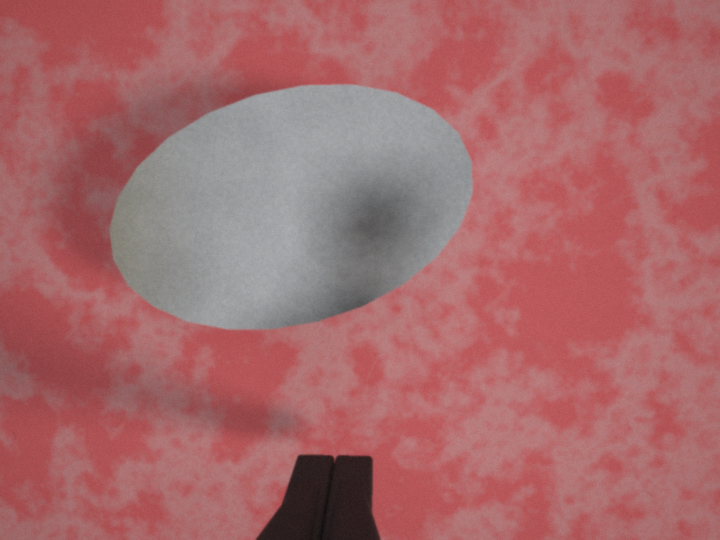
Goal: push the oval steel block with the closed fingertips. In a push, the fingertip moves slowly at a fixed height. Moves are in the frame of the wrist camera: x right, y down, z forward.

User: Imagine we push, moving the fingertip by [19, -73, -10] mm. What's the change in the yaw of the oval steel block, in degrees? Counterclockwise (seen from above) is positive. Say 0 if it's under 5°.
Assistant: 40
